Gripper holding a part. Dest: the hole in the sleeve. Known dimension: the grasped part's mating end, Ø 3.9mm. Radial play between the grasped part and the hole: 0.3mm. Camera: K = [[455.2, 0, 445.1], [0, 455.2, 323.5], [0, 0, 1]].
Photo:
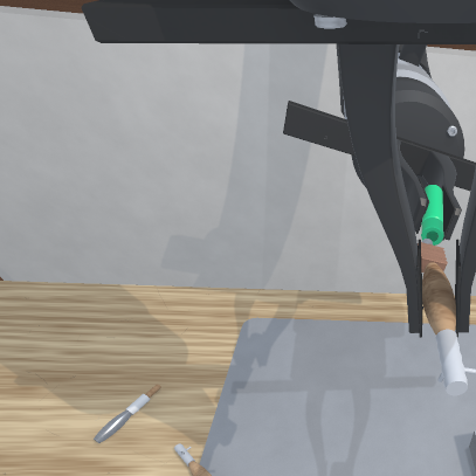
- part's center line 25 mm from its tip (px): (435, 284)
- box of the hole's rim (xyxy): [426, 231, 438, 241]
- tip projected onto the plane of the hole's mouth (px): (427, 233)
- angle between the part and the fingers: 90°
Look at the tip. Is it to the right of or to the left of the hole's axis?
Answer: left
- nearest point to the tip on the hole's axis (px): (432, 246)
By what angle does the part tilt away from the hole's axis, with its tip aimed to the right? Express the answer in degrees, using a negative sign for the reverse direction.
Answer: -7
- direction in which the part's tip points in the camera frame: [-0.14, -0.66, 0.74]
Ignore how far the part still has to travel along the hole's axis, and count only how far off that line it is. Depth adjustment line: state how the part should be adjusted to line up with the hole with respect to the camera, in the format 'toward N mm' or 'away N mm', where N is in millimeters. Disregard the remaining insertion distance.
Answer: away 1.4 mm
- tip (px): (426, 242)
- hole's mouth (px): (432, 236)
